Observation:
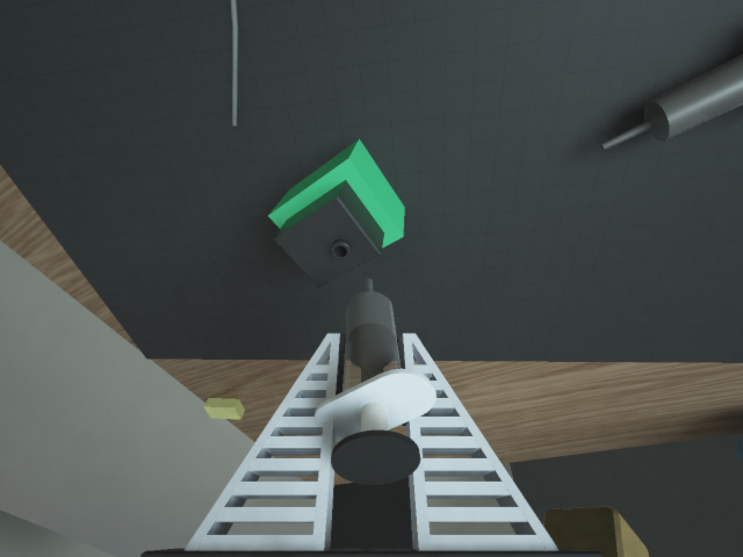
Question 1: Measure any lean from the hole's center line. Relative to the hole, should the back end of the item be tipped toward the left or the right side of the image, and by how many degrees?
Toward the left side, 6 degrees
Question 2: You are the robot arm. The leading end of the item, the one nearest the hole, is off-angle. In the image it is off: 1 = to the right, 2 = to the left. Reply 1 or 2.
2
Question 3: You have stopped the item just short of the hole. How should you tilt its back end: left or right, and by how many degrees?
Left, 6°
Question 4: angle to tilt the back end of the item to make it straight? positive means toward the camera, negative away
-5°
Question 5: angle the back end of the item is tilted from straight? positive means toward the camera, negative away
+5°
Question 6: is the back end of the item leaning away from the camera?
no
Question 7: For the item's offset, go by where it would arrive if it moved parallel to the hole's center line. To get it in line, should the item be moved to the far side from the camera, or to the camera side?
To the camera side, 11.0 mm.
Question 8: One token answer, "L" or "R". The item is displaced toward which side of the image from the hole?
R
